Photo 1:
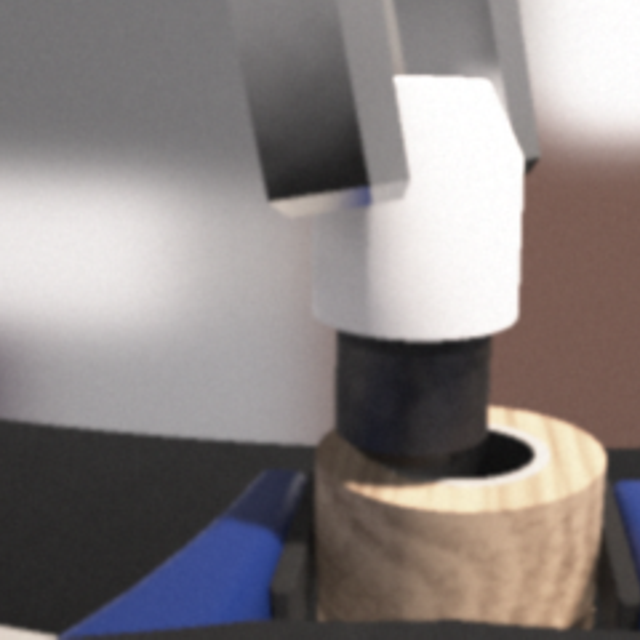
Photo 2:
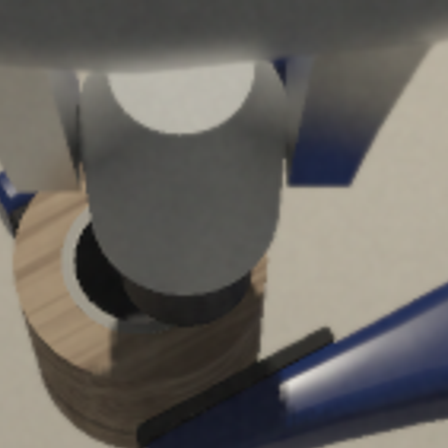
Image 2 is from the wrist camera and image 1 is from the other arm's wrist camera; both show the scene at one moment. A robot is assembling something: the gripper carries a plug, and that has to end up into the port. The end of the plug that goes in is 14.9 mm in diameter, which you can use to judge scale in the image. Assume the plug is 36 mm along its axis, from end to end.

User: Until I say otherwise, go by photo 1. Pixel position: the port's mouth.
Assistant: (460, 451)
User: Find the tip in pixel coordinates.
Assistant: (411, 448)
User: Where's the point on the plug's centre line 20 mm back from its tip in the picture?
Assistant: (415, 250)
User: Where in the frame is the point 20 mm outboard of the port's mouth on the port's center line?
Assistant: (466, 261)
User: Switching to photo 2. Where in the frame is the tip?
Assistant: (186, 273)
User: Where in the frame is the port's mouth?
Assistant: (140, 260)
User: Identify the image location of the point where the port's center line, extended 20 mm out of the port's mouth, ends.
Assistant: (130, 158)
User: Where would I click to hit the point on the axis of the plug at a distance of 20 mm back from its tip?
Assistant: (184, 173)
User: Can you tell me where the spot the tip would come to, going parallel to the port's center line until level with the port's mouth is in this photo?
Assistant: (187, 280)
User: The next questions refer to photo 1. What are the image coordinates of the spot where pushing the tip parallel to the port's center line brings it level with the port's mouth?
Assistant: (411, 462)
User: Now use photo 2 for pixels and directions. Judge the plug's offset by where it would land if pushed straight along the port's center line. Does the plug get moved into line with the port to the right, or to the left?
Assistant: left
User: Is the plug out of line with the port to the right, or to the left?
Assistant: right
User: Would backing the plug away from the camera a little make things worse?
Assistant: No
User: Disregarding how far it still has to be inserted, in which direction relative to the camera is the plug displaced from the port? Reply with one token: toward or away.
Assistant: toward
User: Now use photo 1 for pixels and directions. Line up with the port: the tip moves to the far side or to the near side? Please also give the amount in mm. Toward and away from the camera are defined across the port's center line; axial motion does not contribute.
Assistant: Far side, 3.3 mm
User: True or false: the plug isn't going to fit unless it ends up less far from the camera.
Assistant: False
